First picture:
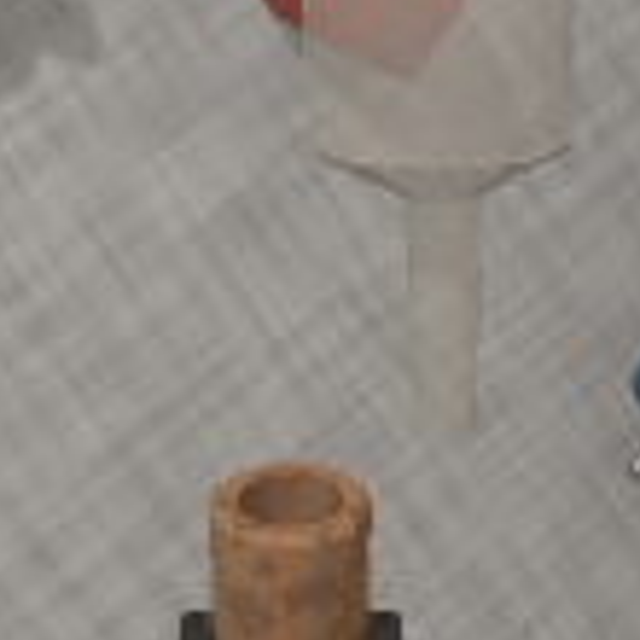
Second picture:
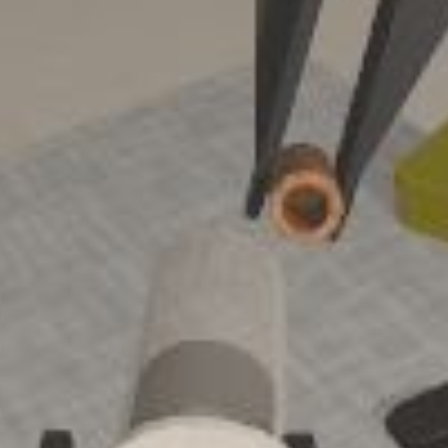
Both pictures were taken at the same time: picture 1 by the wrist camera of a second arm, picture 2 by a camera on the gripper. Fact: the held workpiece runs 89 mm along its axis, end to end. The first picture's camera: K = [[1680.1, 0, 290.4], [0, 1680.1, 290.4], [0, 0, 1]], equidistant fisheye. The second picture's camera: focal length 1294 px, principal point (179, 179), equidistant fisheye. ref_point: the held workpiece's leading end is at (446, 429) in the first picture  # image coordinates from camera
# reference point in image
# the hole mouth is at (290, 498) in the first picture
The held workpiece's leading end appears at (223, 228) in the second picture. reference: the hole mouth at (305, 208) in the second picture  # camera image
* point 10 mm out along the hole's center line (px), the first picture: (290, 352)
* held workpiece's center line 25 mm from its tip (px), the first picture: (438, 35)
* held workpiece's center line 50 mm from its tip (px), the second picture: (201, 436)
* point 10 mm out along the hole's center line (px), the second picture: (308, 224)
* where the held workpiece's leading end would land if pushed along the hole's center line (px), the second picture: (224, 225)
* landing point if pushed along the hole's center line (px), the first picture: (444, 456)
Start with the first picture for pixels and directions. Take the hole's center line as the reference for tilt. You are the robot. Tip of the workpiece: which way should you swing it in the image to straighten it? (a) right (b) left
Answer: b
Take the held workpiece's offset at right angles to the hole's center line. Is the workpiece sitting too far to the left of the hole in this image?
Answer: No
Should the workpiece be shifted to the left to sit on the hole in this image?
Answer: Yes
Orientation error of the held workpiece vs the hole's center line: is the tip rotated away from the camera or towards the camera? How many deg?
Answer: towards, 11 degrees
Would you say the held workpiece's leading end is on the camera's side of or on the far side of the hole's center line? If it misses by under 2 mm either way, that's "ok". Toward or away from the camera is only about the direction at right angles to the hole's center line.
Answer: far side
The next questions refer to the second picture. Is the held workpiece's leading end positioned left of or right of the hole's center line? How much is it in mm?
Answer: left, 10.9 mm
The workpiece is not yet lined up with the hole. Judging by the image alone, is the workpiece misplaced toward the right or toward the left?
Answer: Toward the left
